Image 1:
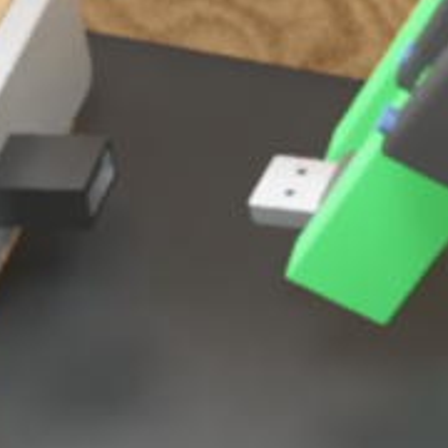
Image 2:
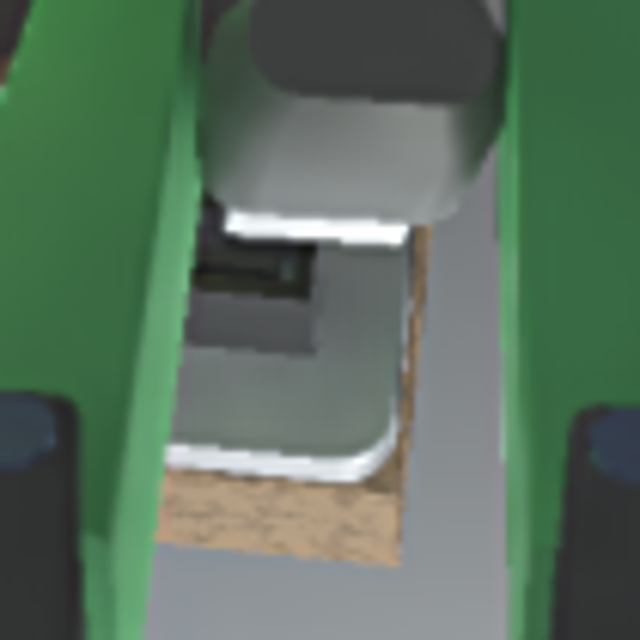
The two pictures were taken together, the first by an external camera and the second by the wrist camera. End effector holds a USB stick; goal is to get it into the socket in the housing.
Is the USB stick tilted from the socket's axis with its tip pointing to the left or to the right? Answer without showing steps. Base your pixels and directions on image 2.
left
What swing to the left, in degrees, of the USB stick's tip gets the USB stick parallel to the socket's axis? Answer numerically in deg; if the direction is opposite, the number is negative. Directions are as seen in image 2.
-8
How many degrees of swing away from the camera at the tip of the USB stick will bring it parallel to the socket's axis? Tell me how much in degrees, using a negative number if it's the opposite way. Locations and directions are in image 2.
-2
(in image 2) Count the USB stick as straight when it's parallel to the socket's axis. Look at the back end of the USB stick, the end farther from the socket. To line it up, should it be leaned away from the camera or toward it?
Away
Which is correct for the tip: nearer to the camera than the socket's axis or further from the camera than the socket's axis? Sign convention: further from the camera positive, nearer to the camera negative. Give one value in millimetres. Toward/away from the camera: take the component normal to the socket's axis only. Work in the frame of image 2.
-8.4
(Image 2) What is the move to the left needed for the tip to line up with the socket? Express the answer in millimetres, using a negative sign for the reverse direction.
7.3
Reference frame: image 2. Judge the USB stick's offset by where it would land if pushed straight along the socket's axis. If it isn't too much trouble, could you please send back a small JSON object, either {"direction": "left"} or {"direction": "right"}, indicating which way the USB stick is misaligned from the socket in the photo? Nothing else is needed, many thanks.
{"direction": "right"}
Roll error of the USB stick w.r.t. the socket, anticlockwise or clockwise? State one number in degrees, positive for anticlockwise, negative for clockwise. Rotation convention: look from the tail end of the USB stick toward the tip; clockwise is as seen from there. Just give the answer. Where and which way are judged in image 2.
5
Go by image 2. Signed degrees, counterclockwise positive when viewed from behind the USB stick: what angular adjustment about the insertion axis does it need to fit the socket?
-5
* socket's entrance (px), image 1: (100, 182)
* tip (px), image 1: (264, 189)
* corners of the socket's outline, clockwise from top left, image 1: (108, 147), (114, 173), (92, 217), (86, 191)
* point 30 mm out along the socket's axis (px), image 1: (279, 187)
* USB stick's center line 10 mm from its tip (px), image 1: (323, 196)
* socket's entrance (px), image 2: (218, 242)
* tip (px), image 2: (314, 206)
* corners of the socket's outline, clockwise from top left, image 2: (143, 203), (302, 218), (294, 282), (133, 266)
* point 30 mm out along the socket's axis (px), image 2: (191, 111)
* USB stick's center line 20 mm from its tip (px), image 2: (349, 106)
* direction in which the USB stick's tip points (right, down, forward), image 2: [-0.14, 0.41, 0.90]
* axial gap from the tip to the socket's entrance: 30.7 mm
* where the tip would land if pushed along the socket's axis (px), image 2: (326, 330)
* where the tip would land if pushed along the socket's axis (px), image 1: (77, 184)
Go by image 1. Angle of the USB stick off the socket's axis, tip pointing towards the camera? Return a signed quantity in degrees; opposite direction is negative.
-6
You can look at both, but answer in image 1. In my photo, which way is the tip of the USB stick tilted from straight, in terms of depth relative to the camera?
Away from the camera
